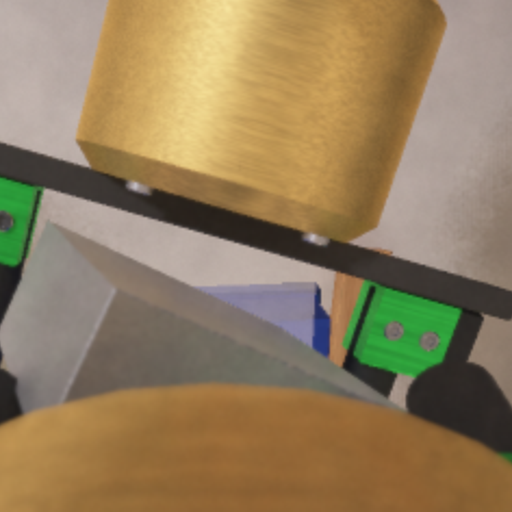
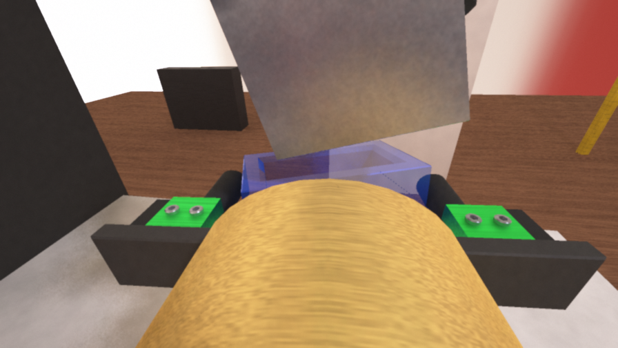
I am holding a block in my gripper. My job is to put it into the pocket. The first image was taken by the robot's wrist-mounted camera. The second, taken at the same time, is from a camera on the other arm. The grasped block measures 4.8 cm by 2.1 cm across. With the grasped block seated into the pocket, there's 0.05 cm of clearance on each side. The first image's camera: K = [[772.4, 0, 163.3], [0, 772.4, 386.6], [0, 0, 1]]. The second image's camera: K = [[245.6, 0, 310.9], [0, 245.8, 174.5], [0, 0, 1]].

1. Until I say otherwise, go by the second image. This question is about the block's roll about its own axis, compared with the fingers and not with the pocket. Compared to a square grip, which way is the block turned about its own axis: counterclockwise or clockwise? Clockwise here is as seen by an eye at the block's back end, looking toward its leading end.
Clockwise
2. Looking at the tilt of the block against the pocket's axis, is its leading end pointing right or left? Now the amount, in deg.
15° right
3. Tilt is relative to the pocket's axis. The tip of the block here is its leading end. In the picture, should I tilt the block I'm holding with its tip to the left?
Yes
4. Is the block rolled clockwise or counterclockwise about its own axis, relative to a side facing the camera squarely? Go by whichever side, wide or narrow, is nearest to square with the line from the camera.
Clockwise
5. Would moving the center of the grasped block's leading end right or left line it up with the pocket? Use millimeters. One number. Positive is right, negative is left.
-11.8
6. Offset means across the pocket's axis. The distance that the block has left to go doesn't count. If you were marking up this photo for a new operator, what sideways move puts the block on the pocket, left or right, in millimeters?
Left, 11.8 mm
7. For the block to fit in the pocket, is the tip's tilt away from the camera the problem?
Yes
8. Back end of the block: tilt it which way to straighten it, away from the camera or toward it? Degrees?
Away from the camera, 5°
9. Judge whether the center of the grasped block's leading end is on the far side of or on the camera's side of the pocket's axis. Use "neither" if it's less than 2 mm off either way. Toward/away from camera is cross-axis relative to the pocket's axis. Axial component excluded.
Camera's side
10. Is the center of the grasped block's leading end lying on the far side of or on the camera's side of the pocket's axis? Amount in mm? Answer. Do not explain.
20.2 mm to the camera's side
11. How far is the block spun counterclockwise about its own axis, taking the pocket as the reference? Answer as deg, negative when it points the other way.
-29
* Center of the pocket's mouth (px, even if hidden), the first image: [171, 411]
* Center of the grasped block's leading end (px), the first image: [146, 330]
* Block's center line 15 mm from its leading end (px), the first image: [172, 358]
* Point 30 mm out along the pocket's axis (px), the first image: [176, 482]
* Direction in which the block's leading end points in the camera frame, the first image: [-0.30, -0.36, 0.89]
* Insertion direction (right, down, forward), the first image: [-0.02, -0.37, 0.93]
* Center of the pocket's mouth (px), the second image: [327, 159]
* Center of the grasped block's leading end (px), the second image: [363, 129]
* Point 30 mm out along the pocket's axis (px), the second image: [325, 77]
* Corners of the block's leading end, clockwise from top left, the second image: [298, 134], [449, 97], [470, 120], [277, 160]
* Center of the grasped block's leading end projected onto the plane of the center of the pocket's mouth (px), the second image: [361, 180]
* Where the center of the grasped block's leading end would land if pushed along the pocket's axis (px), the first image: [146, 305]
